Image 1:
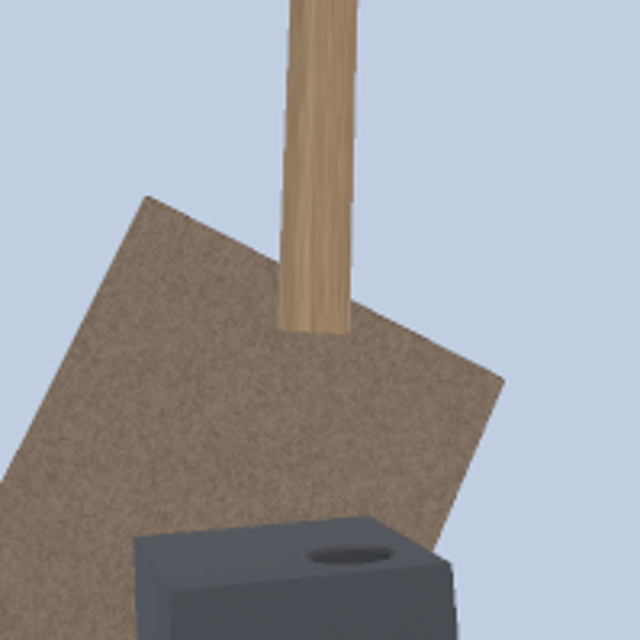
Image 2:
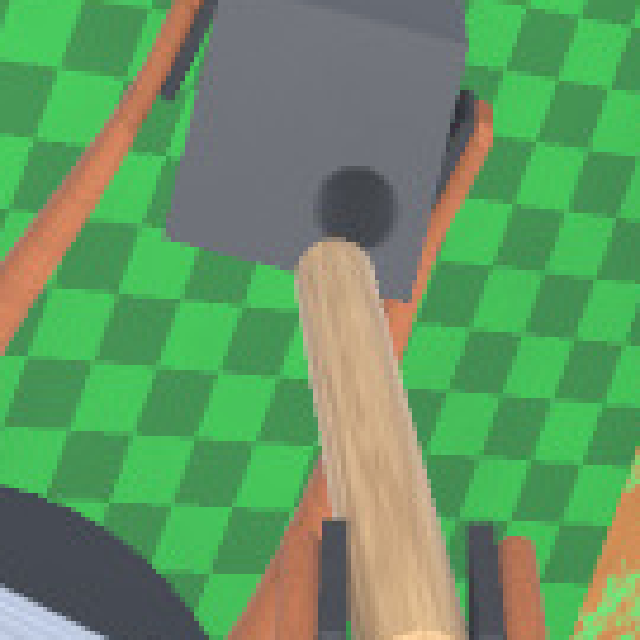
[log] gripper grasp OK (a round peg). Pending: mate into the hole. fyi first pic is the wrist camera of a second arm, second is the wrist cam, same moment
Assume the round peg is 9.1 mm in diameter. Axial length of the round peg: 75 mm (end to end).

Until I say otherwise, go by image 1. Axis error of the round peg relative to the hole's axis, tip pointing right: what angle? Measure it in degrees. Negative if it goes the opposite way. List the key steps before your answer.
Tip at (313, 332)
30 mm back along its center line: (320, 92)
If it were straight, that would be at (296, 91)
The difference has a component of 24.7 px right
At about 7.66 px/mm, that's 24.7 / 7.66 = 3.2 mm
Its back end leans asin(3.2 / 30) = 6° that way, so its tip points left
So: -6
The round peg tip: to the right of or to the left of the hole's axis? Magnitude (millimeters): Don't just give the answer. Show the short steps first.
Tip at (313, 332), hole at (350, 554)
Gap along the axis ≈ 25.4 mm
Pushed straight in, it lands at (328, 555)
Its miss has a component of 21.4 px left
Scale that way ≈ 8.4 px/mm
Offset = 21.4 / 8.4 = 2.5 mm
So: 2.5 mm left
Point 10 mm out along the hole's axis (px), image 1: (343, 464)
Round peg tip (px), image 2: (334, 279)
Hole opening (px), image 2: (356, 209)
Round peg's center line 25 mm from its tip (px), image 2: (356, 382)
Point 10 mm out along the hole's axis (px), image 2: (355, 240)
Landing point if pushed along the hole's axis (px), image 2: (339, 198)
